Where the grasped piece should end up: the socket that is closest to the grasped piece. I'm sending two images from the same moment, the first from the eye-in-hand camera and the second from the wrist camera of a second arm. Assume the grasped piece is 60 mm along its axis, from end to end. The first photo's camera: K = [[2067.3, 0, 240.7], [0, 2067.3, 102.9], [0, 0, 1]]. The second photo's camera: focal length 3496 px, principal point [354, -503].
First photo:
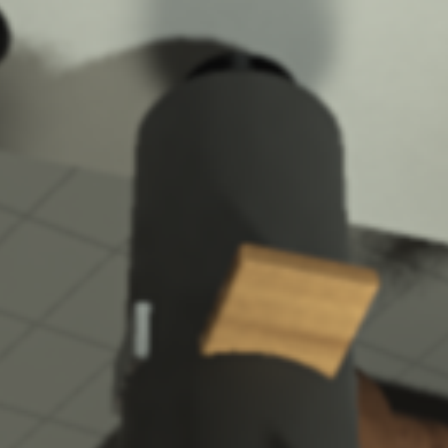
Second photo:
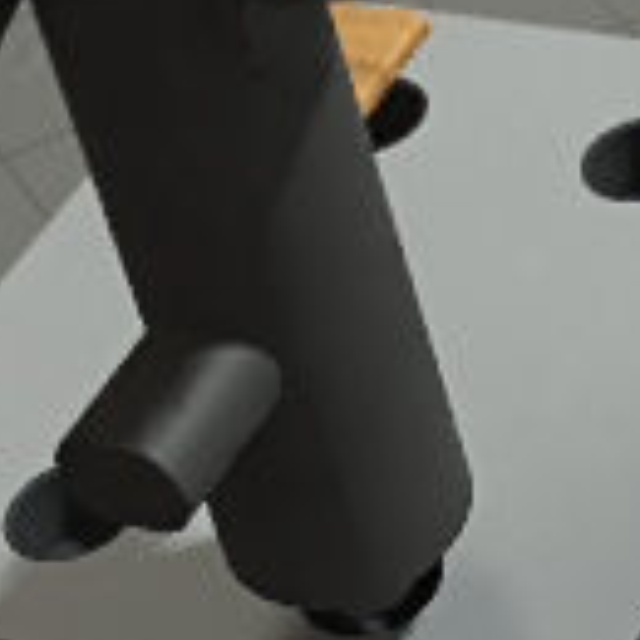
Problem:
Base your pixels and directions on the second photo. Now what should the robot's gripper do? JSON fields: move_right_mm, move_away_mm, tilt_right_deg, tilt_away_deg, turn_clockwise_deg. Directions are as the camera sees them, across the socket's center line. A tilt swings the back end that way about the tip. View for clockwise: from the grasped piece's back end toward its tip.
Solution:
{"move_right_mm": 0.0, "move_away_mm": 0.0, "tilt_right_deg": 0, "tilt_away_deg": 0, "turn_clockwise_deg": 0}
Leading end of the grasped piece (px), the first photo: [239, 97]
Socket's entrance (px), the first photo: [240, 96]
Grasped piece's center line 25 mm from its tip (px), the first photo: [239, 386]
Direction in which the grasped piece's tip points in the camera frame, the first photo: [0.00, -0.68, 0.74]
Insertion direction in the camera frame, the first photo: [0.00, -0.68, 0.74]
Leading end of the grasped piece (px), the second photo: [368, 578]
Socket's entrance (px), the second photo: [370, 580]
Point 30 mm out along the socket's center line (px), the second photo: [226, 140]
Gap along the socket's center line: 0.2 mm
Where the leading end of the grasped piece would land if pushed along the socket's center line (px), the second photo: [369, 580]
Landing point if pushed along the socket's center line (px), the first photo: [239, 96]

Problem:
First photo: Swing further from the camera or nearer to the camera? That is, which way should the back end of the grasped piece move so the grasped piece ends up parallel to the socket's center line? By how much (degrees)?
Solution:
0.0°
